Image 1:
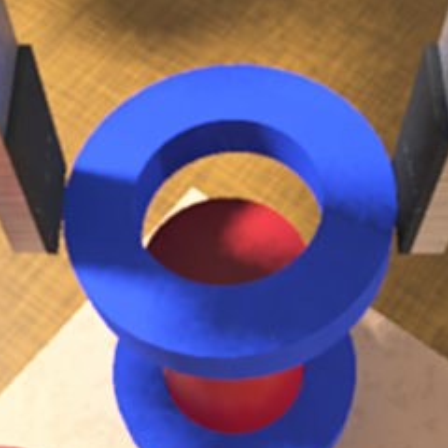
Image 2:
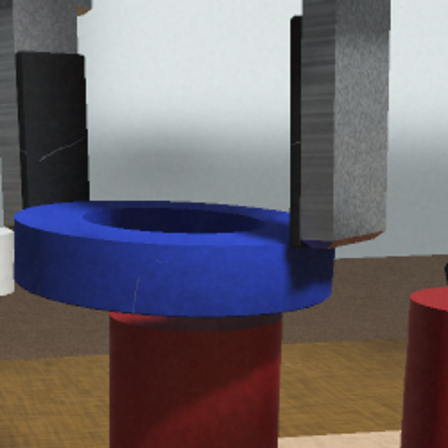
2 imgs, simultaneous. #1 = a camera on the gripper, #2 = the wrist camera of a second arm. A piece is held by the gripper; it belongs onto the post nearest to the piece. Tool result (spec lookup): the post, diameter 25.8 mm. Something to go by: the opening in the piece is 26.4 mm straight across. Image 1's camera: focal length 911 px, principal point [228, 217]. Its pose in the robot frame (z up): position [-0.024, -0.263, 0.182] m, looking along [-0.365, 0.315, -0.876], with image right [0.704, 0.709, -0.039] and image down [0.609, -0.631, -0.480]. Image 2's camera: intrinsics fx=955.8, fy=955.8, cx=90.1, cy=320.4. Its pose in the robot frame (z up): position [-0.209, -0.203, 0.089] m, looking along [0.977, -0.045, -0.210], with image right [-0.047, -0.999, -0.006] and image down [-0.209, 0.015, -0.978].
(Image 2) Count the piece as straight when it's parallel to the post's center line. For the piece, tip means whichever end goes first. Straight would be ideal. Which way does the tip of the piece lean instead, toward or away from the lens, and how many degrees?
Away from the lens, 2°

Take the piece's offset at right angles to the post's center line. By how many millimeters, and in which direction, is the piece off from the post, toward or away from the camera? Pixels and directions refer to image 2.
2.7 mm toward the camera

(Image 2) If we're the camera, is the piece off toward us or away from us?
toward us

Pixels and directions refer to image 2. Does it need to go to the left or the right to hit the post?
right

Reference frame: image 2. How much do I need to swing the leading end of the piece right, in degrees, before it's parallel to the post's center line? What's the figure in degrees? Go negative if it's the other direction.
2

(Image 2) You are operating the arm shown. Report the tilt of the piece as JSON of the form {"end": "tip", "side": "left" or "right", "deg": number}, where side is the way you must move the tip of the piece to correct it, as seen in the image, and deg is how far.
{"end": "tip", "side": "right", "deg": 2}
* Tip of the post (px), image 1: [224, 271]
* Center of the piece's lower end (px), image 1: [232, 229]
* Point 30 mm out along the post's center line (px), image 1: [214, 164]
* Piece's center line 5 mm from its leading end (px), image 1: [229, 212]
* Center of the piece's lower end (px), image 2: [170, 281]
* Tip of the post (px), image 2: [195, 312]
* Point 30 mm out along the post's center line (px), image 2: [198, 107]
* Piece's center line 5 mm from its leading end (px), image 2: [172, 247]
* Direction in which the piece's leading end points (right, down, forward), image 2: [-0.03, 0.97, 0.24]
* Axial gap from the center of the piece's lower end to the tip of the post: 5.2 mm
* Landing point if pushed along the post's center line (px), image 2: [170, 316]
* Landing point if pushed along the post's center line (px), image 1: [233, 245]
